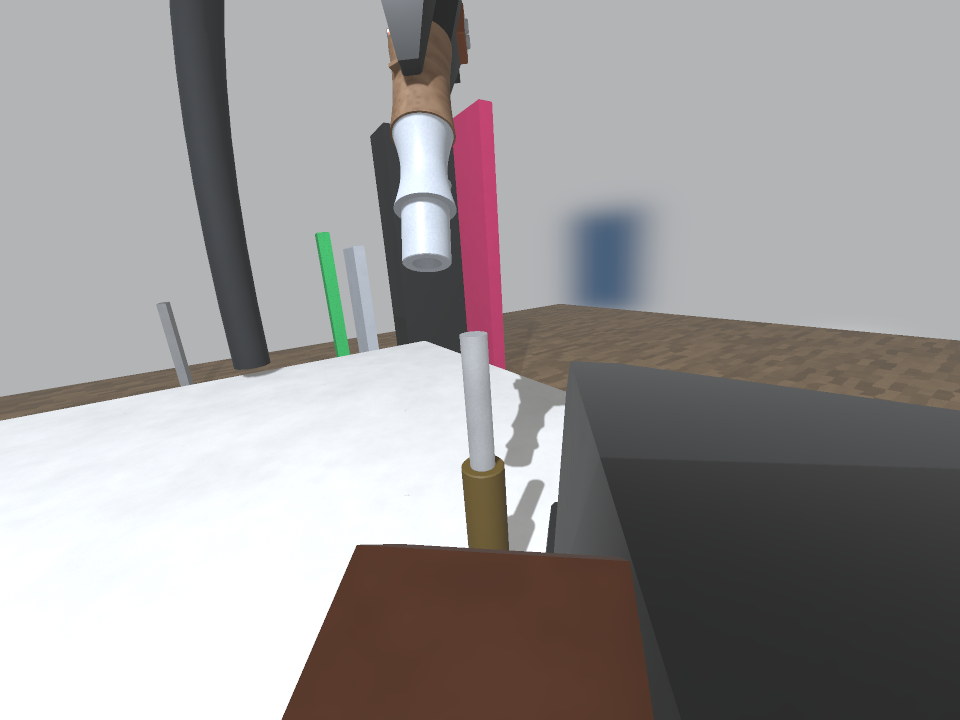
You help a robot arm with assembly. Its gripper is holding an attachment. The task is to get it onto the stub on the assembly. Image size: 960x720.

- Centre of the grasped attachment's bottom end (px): (427, 263)
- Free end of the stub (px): (473, 334)
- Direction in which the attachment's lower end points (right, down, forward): [0.05, 0.99, -0.12]
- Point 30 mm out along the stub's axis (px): (467, 255)
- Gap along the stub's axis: 28.0 mm
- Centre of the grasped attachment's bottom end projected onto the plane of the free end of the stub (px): (434, 332)
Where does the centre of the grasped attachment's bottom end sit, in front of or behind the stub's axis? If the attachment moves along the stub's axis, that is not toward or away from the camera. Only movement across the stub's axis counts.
Behind
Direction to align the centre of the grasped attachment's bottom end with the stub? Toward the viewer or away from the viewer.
Toward
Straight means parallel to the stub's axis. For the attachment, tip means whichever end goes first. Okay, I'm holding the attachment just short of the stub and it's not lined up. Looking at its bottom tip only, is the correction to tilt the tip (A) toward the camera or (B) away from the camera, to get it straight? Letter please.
B
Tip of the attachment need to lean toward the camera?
No
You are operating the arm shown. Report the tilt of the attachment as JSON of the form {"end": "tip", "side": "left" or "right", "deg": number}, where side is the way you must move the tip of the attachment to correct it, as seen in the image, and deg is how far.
{"end": "tip", "side": "right", "deg": 3}
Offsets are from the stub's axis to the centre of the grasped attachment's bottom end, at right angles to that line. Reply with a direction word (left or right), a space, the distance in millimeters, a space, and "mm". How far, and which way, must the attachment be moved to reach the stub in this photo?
right 15.8 mm
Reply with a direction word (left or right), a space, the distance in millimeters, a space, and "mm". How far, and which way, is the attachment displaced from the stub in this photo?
left 15.8 mm
